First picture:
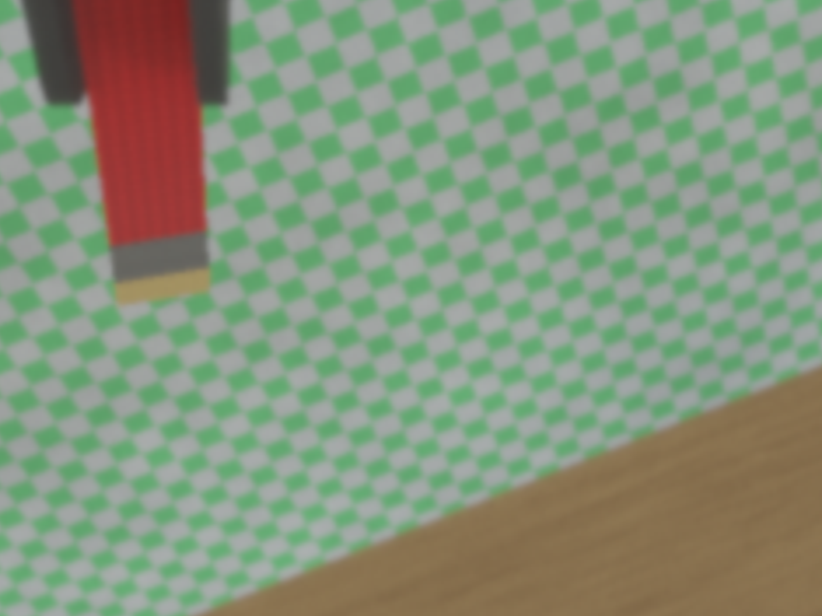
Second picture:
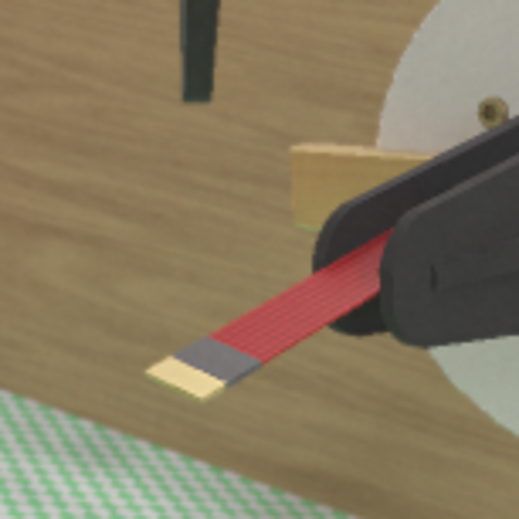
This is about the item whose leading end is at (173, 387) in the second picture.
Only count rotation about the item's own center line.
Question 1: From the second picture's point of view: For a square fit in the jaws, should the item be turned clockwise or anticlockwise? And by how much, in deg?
anticlockwise, 12°
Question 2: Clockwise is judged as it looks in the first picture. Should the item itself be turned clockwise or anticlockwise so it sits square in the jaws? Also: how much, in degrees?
clockwise, 12°
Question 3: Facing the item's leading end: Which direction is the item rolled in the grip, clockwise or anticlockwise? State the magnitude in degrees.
clockwise, 12°
